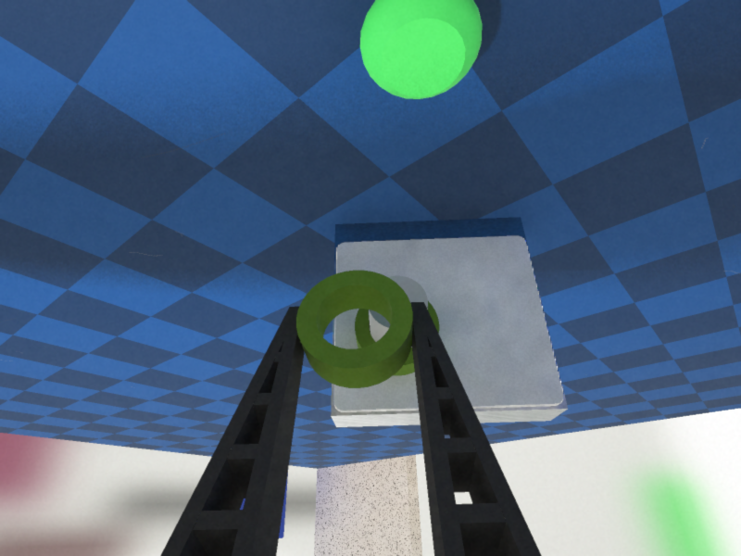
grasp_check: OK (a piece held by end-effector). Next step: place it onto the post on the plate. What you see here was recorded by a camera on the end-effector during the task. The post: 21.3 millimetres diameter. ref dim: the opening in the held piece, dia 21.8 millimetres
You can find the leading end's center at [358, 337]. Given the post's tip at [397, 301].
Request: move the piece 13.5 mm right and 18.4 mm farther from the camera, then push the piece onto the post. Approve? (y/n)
No. Swing the piece's tail end 8° closer to the camera, pivoting on its leading end. Then make that move, and slide it straight on.
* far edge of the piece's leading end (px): [358, 294]
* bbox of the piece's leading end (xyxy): [304, 294, 412, 388]
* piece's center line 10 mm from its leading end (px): [355, 320]
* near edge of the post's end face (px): [399, 329]
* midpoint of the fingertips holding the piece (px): [357, 316]
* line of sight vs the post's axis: 27°
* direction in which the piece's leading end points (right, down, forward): [0.07, 0.62, 0.78]
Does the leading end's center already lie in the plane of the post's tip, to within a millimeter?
no
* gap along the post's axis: 12.5 mm
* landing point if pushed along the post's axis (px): [360, 352]
